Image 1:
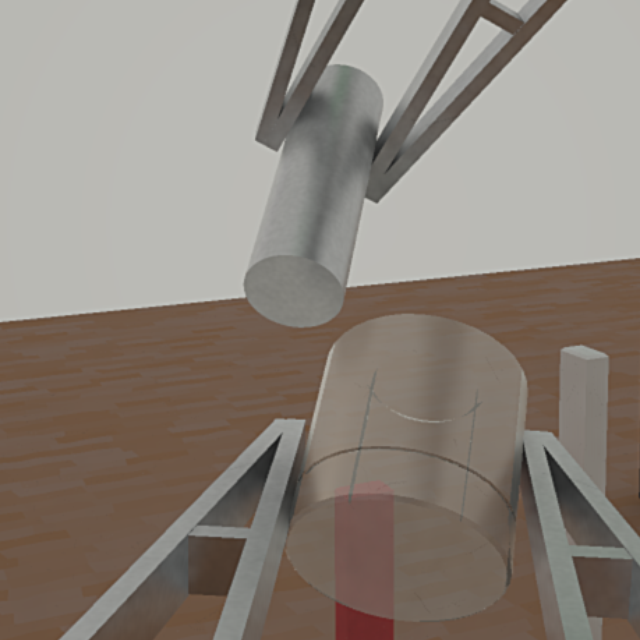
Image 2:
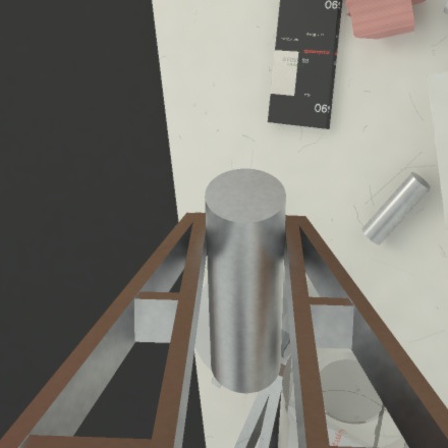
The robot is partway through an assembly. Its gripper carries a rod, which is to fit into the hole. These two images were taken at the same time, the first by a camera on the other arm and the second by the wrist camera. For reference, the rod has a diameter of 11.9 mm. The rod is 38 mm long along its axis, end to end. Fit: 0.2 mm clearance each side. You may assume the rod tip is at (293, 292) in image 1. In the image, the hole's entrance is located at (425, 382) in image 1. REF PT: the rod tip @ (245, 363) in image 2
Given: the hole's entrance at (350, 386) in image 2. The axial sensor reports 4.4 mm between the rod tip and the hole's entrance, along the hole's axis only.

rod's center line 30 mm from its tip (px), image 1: (332, 135)
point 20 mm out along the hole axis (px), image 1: (445, 262)
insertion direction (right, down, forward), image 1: [-0.17, 0.68, -0.71]
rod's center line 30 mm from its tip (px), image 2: (245, 235)
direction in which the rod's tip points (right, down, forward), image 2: [0.01, 0.83, 0.56]
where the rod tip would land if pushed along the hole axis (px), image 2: (245, 379)
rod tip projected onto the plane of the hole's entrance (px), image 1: (285, 320)
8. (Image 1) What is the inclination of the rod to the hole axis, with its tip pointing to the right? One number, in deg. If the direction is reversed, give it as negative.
2
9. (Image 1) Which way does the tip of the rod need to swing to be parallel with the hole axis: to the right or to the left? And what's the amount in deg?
left, 2 deg
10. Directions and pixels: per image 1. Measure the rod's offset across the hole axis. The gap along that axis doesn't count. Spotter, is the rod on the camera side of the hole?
Yes
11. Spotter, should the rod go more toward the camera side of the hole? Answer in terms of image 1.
No
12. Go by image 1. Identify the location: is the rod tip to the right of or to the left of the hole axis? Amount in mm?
left, 17.4 mm
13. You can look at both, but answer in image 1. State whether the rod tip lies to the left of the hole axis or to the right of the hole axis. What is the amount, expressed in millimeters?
left, 17.4 mm
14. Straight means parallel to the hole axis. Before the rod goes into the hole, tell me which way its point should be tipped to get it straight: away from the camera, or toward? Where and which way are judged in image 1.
Away
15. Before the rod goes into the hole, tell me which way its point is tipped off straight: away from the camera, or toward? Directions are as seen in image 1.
Toward
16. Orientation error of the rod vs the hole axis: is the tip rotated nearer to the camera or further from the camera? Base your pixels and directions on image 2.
nearer
